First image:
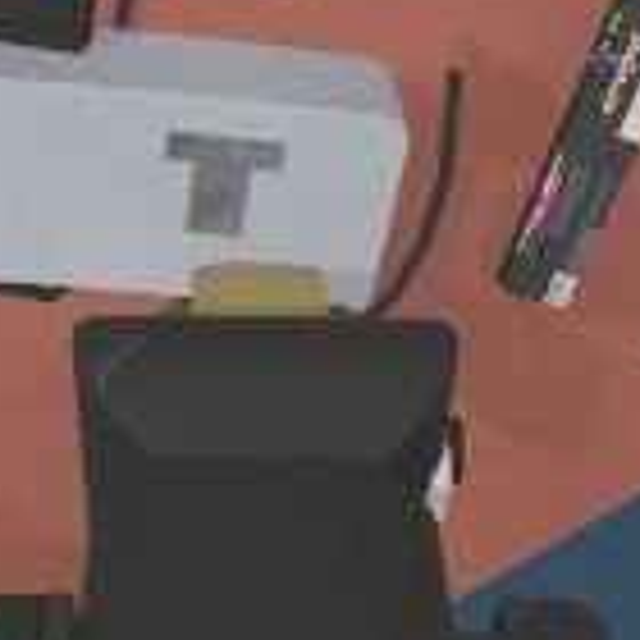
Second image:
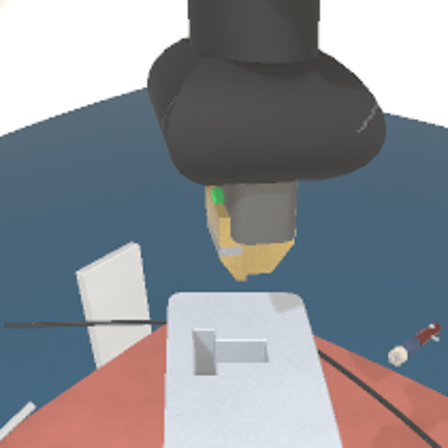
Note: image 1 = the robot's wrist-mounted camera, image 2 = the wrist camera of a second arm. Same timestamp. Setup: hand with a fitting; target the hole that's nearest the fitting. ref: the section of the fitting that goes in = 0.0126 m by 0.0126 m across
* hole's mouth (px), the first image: [221, 189]
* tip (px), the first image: [255, 286]
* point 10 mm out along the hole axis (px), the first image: [222, 236]
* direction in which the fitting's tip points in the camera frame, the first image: [0.04, -0.72, 0.69]
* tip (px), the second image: [251, 269]
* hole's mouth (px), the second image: [231, 350]
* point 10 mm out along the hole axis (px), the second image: [233, 303]
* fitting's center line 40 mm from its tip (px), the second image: [251, 29]
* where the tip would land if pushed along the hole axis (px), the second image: [246, 337]
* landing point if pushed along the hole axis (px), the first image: [250, 215]
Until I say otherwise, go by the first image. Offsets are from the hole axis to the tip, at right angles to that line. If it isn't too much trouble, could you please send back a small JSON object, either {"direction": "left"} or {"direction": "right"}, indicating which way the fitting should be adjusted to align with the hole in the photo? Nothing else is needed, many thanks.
{"direction": "left"}
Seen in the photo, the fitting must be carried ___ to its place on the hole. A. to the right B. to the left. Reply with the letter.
B
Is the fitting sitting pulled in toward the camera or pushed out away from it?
Pushed out away from the camera, 3.7 mm.
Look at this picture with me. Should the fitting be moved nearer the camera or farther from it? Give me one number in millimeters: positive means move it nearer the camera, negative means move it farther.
+3.7 mm
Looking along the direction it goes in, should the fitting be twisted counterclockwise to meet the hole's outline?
No.
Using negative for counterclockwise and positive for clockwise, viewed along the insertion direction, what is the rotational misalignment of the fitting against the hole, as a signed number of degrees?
-7°
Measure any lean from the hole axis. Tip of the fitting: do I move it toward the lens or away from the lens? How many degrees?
Toward the lens, 3°
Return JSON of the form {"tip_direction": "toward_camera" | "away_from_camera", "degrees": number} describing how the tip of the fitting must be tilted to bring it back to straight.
{"tip_direction": "toward_camera", "degrees": 3}
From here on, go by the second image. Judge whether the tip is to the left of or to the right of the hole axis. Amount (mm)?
right, 2.6 mm
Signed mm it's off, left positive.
-2.6 mm
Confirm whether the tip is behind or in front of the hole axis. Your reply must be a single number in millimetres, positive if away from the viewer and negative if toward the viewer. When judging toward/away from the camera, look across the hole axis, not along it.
4.1
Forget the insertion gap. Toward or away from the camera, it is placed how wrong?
Too far away from the camera
